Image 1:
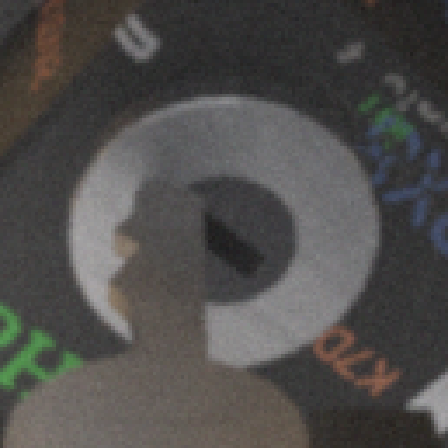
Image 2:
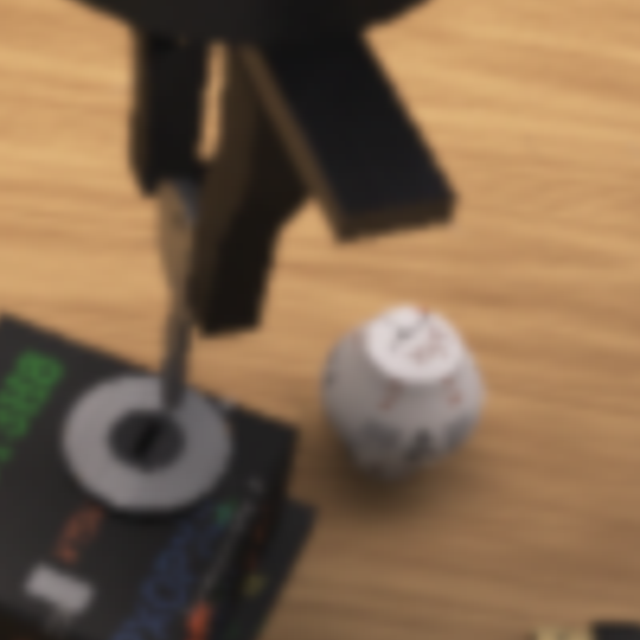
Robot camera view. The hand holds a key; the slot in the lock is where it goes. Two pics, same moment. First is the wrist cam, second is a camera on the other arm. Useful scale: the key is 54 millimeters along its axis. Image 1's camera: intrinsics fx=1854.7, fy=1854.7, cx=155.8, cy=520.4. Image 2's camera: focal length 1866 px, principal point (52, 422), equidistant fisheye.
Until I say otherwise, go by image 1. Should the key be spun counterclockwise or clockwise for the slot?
Clockwise
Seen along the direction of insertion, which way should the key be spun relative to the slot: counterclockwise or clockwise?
It should be spun clockwise.
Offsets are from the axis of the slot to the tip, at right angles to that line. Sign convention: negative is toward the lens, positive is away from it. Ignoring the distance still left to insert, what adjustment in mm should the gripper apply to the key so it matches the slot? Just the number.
6.4
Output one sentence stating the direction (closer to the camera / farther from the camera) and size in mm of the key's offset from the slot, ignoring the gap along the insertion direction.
The key is 6.4 mm closer to the camera.
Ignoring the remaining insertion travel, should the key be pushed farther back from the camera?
Yes.
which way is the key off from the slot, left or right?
left
